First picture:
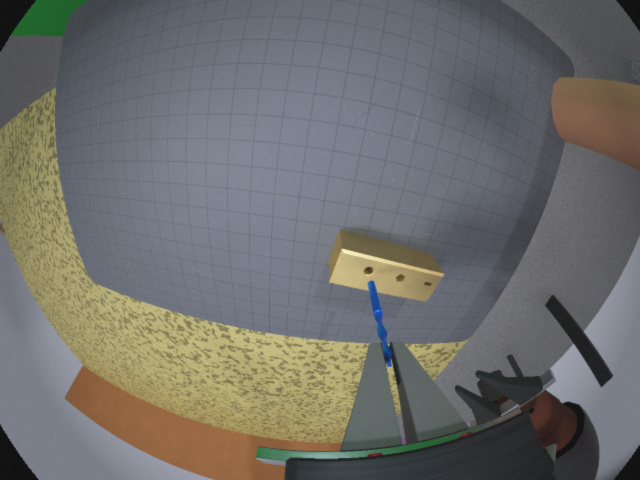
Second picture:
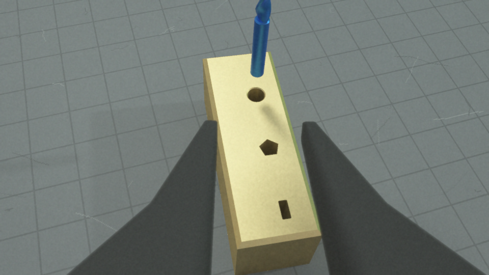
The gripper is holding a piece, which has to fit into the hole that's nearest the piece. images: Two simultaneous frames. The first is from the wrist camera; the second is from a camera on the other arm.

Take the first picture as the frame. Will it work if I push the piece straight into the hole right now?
Yes. It's lined up and straight, so guide it straight in.
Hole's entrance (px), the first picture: [368, 271]
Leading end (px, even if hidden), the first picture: [371, 283]
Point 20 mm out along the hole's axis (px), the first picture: [373, 287]
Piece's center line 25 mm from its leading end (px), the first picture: [376, 307]
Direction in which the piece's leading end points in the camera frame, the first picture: [0.00, -0.48, 0.88]
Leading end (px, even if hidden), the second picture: [256, 73]
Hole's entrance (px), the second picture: [256, 94]
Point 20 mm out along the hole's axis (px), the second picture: [259, 64]
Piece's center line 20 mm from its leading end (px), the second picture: [260, 39]
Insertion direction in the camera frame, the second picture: [-0.04, 0.54, 0.84]
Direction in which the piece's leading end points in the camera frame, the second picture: [-0.04, 0.54, 0.84]
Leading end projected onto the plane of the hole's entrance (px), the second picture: [254, 93]
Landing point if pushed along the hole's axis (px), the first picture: [368, 271]
